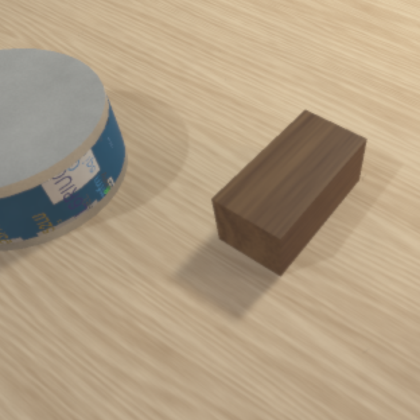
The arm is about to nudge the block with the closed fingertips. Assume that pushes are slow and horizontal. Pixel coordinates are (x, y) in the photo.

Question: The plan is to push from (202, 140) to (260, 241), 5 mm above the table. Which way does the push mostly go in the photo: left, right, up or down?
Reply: down

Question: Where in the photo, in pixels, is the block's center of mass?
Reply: (293, 188)

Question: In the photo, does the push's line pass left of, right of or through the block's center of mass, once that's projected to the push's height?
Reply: Left of it

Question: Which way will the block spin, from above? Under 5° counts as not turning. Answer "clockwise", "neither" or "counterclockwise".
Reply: counterclockwise
